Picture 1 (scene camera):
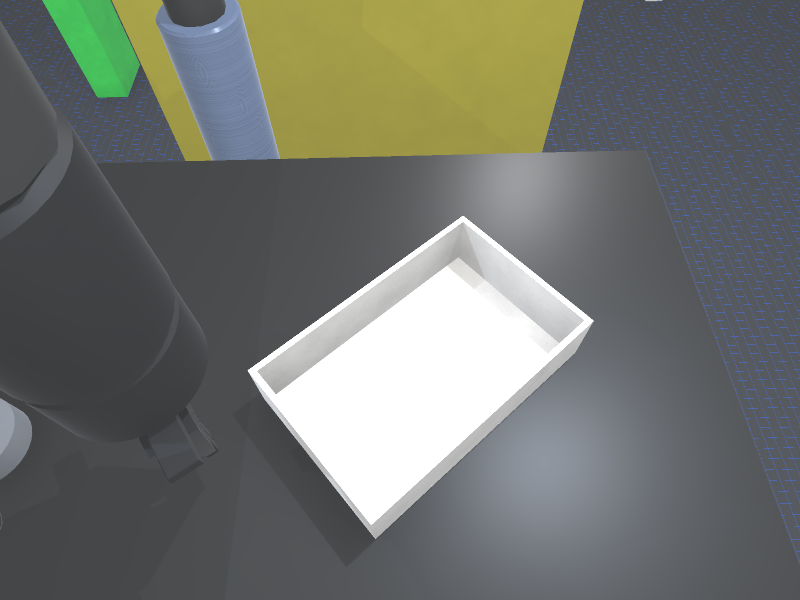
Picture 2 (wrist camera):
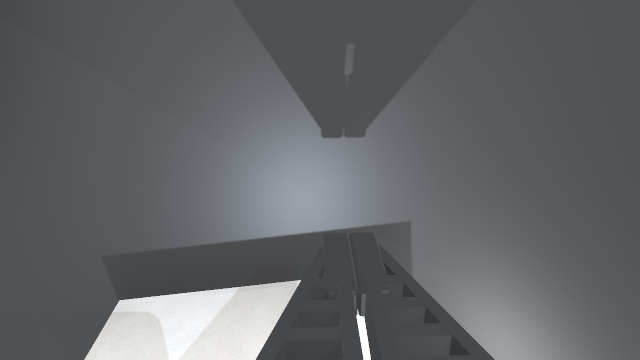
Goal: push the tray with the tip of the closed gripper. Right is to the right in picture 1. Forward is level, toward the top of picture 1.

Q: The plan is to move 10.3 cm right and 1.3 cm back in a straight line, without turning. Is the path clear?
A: No
